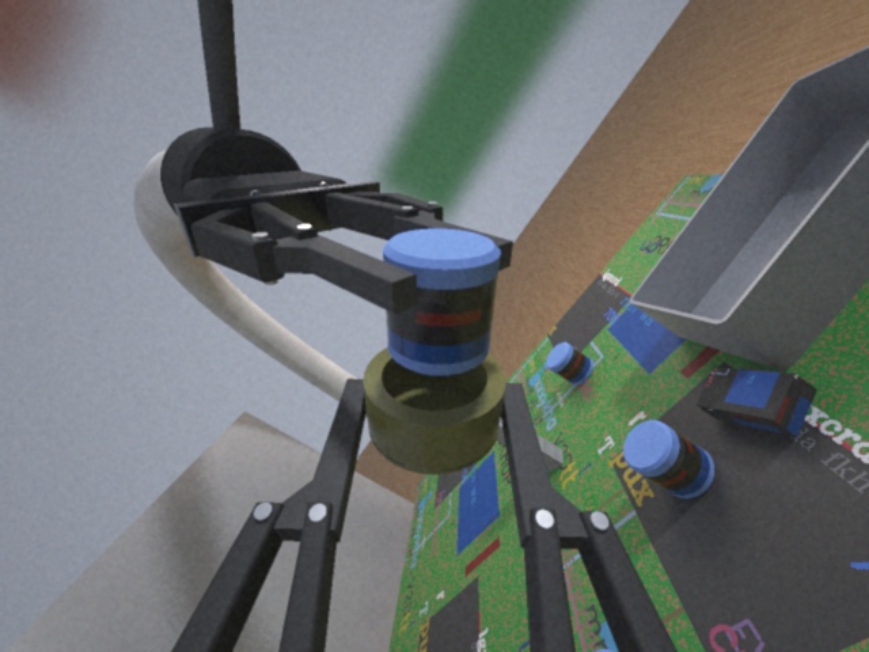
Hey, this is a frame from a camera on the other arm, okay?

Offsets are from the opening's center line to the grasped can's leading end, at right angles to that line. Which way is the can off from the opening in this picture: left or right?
right

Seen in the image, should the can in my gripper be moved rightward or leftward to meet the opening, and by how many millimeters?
Leftward, 1 mm

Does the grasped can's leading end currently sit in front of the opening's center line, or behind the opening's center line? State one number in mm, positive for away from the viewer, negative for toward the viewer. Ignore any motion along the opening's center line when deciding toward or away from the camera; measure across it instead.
3

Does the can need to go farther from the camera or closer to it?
Closer to the camera, by 3 mm.

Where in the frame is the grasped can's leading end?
(438, 348)

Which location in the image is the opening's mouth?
(434, 373)

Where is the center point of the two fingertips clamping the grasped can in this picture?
(461, 273)

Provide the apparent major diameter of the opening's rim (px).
107

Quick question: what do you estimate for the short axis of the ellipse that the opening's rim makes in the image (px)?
66

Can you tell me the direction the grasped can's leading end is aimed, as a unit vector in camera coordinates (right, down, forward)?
[-0.02, 0.87, 0.49]

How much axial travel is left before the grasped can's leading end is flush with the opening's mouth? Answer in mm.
9 mm

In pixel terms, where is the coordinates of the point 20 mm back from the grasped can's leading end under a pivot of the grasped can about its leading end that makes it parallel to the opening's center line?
(439, 298)

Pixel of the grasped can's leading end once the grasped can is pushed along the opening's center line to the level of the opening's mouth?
(437, 369)
